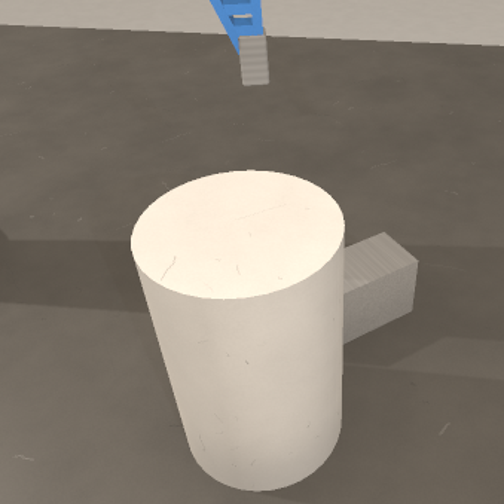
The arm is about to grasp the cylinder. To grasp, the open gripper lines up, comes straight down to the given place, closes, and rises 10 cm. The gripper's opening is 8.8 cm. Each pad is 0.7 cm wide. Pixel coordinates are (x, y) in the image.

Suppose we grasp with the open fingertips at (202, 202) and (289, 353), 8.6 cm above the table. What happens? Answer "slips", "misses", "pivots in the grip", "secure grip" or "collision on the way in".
secure grip
